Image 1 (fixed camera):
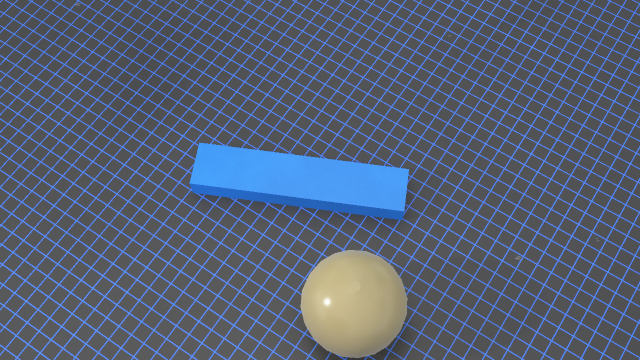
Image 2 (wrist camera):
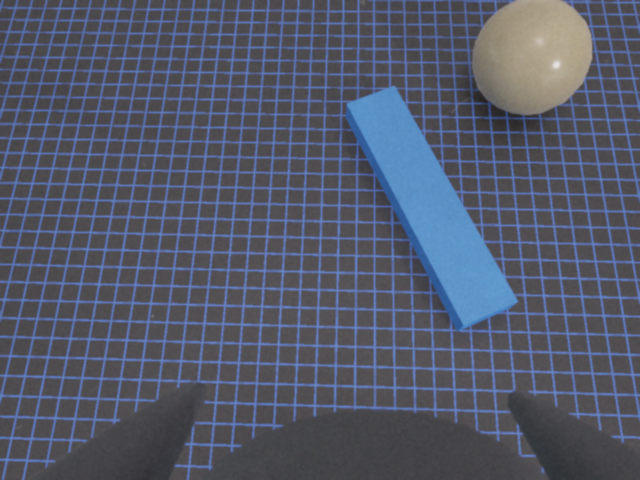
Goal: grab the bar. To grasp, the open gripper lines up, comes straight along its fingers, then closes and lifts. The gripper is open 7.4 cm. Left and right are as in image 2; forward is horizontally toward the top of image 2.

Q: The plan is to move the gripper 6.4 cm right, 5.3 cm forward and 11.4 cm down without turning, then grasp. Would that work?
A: Yes.
